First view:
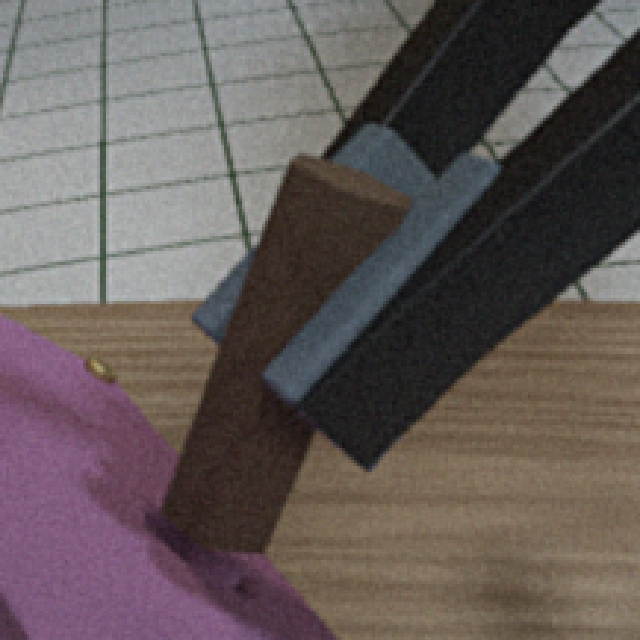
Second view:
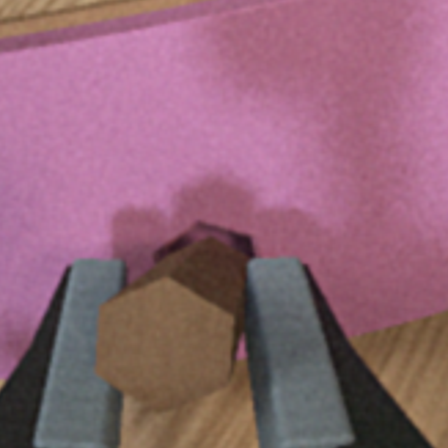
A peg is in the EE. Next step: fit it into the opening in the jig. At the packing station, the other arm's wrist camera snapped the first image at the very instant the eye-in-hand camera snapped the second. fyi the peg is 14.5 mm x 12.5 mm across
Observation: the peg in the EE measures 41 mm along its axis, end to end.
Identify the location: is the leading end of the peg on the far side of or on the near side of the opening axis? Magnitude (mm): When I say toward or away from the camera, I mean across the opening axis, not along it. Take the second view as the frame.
1 mm to the near side
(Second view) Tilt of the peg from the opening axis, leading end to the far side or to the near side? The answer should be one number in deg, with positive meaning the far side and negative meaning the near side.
21
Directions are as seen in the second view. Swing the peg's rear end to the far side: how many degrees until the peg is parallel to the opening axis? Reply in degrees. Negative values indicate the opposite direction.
21
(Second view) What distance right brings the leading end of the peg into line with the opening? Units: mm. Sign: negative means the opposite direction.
0
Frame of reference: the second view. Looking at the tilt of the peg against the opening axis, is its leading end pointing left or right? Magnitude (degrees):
5° right
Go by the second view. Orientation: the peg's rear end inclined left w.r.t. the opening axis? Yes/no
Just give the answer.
Yes
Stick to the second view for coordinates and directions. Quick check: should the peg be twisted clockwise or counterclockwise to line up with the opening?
counterclockwise
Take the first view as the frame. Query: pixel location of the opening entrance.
[200, 550]
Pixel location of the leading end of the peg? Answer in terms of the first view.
[219, 520]
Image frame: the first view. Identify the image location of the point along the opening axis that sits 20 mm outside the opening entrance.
[306, 412]
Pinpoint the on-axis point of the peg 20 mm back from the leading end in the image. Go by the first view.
[279, 365]
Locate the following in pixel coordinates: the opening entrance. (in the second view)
[209, 270]
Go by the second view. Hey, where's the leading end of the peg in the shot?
[208, 280]
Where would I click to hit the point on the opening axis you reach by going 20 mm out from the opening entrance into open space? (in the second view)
[208, 341]
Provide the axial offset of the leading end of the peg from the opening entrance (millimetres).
4
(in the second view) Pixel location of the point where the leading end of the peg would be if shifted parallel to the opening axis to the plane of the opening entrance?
[208, 267]
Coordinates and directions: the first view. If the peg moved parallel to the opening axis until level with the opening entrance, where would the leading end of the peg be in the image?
[196, 549]
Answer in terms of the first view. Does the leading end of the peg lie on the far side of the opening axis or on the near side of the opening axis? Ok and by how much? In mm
0 mm
